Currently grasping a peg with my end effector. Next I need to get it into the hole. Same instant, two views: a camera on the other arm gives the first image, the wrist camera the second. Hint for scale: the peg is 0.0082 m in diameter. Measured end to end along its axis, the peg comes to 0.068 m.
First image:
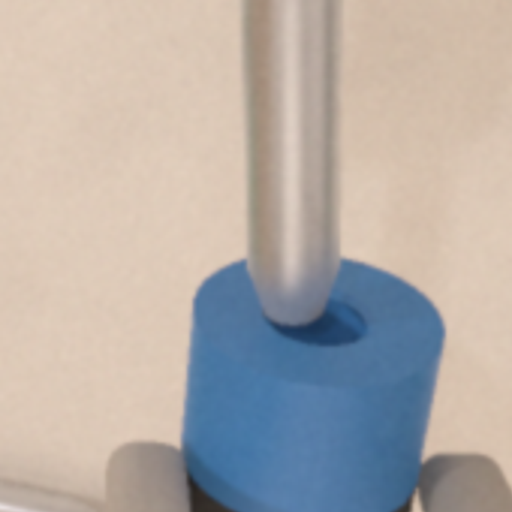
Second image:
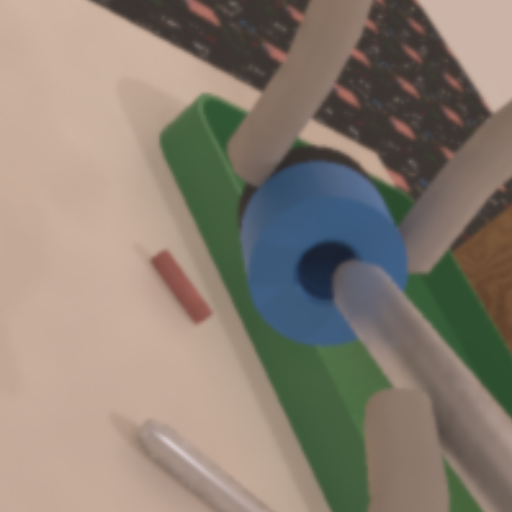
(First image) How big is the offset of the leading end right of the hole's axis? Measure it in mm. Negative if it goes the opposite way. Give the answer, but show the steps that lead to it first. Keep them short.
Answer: Leading end at (293, 306), hole at (318, 315)
Gap along the axis ≈ 1.8 mm
Pushed straight in, it lands at (291, 322)
Its miss has a component of 25.6 px left
Scale that way ≈ 11.08 px/mm
Offset = 25.6 / 11.08 = 2.3 mm
=> -2.3
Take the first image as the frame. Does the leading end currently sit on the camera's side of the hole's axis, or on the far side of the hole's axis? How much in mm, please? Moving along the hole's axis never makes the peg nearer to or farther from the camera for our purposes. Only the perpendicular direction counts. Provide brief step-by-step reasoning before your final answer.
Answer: The first image: leading end at (293, 306), hole at (318, 315)
The second image: leading end at (351, 278), hole at (328, 272)
Let g be the gap along the axis, d the offset away from the first image's camera, and s the offset to the right in the first image
s ≈ -2.3 mm
In the first image it looks 0.5 mm out along the axis: 0.85 g + 0.52 d + 0.01 s = 0.5
In the second image it looks 2.9 mm across the axis (right is positive): -0.87 d - 0.48 s = 2.9
Solving: g = 1.9 mm, d = -2.1 mm
=> camera's side, 2.1 mm
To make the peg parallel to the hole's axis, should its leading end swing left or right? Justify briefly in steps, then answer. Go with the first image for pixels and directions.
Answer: Leading end at (293, 306)
20 mm back along its center line: (291, 111)
If it were straight, that would be at (319, 101)
The difference has a component of 26.0 px left
At about 12.21 px/mm, that's 26.0 / 12.21 = 2.1 mm
Its back end leans asin(2.1 / 20) = 6° that way, so its leading end points right
=> left
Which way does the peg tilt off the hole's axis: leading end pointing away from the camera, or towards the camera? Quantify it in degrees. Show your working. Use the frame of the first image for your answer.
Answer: Leading end at (293, 306)
20 mm back along its center line: (291, 111)
If it were straight, that would be at (319, 101)
The difference has a component of 10.8 px towards the camera
At about 4.82 px/mm, that's 10.8 / 4.82 = 2.2 mm
Its back end leans asin(2.2 / 20) = 6° that way, so its leading end points away from the camera
=> away, 6°
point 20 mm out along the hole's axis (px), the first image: (346, 114)
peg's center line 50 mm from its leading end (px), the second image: (493, 458)
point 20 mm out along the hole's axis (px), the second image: (349, 334)
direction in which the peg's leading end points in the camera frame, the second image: [-0.30, -0.34, 0.89]
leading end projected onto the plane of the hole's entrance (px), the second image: (349, 273)
